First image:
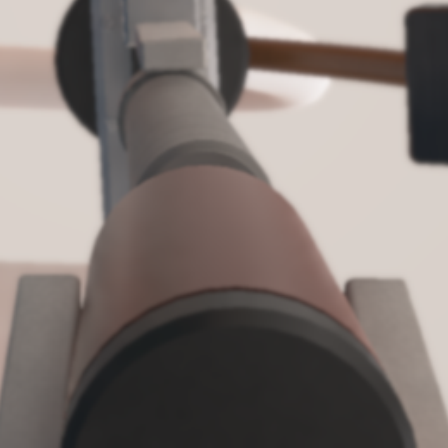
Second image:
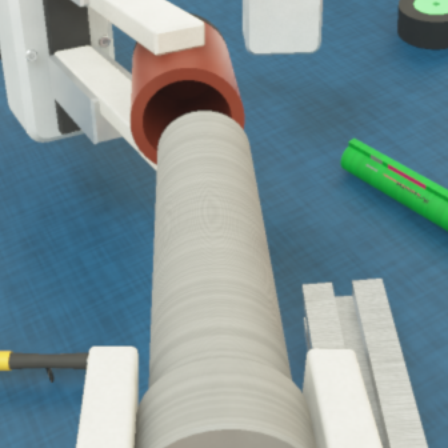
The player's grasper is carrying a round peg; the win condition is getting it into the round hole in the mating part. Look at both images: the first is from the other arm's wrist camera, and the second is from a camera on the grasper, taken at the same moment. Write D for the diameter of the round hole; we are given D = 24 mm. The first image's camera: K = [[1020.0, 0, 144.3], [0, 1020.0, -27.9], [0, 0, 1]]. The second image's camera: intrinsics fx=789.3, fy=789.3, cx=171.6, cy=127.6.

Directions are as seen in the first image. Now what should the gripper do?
Tilt the round peg's rear end 2° right, pivoting on its tip. Shift the round peg 1.9 mm left and 2.8 mm away from the camera. Then push it straight in.
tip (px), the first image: [205, 214]
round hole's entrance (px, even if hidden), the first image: [203, 280]
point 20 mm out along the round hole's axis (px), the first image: [196, 234]
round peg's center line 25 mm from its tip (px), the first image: [192, 178]
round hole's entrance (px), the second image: [187, 121]
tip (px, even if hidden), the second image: [203, 149]
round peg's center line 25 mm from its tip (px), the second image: [207, 205]
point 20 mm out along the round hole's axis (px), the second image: [190, 155]
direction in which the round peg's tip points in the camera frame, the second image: [0.00, -0.45, 0.89]
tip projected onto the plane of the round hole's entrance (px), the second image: [198, 116]
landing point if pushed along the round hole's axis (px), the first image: [214, 257]
